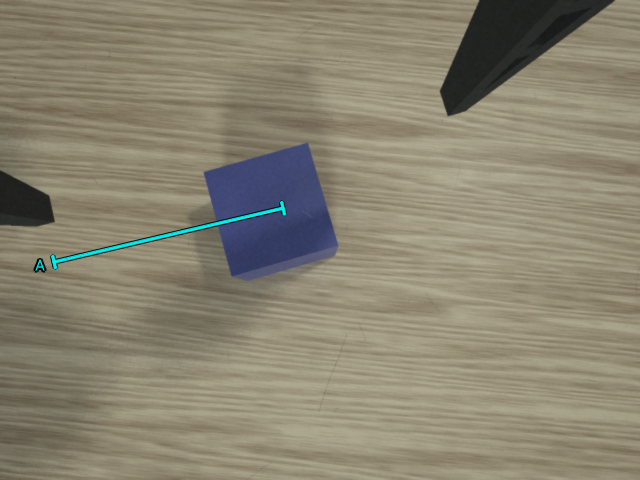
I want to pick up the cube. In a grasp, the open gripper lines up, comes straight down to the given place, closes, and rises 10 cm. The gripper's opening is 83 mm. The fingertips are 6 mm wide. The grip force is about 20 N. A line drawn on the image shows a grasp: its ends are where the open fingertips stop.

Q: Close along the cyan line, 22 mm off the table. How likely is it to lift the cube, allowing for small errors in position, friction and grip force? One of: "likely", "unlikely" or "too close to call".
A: unlikely
